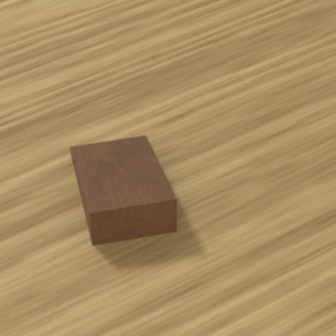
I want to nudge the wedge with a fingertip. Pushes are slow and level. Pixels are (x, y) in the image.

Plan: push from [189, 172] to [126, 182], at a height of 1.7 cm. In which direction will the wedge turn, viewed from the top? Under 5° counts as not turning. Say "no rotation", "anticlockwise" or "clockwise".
no rotation
